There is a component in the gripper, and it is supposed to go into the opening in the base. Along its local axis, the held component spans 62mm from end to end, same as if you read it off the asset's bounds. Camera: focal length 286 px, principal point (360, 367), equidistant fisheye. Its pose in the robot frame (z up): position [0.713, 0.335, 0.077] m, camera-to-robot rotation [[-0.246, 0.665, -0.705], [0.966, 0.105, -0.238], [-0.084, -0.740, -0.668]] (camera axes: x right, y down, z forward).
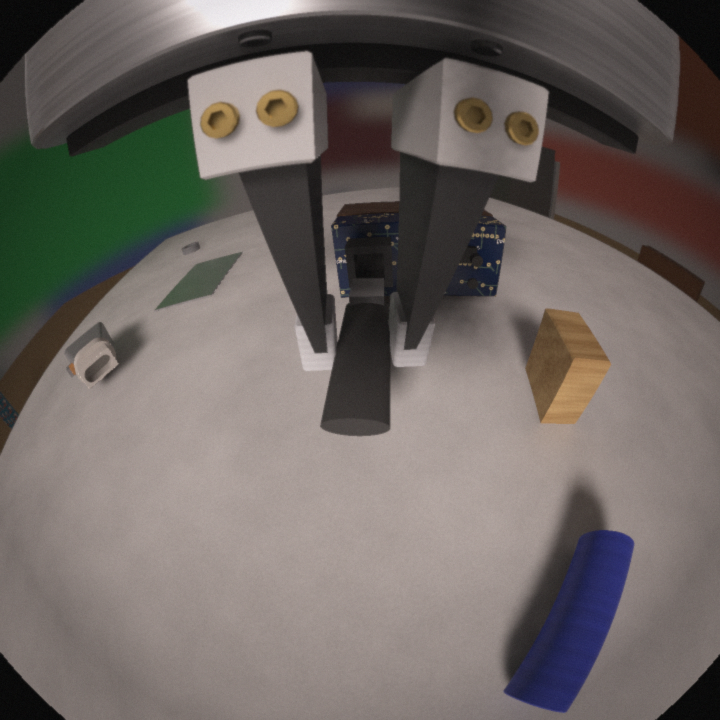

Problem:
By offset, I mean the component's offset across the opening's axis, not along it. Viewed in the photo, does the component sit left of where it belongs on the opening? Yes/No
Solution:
No
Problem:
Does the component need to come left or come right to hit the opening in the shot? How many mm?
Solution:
Left, 0.8 mm
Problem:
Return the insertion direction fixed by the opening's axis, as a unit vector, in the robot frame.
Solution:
[-0.98, -0.18, 0.00]
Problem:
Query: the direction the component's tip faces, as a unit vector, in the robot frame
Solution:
[-0.98, -0.18, 0.00]
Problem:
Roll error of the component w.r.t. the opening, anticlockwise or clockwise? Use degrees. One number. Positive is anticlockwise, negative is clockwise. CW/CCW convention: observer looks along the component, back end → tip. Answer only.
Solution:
-2
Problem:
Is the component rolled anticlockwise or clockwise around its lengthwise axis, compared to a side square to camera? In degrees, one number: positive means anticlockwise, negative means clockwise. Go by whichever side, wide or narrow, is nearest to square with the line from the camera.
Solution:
8
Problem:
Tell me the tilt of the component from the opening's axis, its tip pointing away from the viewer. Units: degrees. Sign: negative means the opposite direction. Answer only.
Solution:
0
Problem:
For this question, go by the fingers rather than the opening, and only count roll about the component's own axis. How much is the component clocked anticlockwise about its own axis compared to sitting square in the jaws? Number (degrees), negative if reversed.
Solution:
3
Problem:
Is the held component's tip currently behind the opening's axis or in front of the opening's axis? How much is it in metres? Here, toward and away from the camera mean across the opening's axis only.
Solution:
0.0042 m behind
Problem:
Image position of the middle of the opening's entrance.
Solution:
(369, 267)
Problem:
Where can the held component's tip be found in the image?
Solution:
(369, 291)
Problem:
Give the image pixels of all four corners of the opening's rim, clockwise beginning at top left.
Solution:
(353, 254), (383, 253), (384, 280), (356, 281)
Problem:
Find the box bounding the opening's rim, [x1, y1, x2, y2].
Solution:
[353, 253, 384, 281]
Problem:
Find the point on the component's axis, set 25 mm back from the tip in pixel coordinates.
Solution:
(365, 328)
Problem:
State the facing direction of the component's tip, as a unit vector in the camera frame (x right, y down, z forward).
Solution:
[0.07, -0.67, 0.74]
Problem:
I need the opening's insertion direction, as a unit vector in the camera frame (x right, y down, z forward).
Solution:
[0.07, -0.67, 0.74]
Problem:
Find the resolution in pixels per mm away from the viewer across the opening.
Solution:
2.2
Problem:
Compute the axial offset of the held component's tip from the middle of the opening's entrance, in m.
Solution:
0.0137
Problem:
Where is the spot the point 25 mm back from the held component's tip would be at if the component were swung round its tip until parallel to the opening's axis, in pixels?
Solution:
(365, 328)
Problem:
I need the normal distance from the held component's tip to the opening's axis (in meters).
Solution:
0.0043
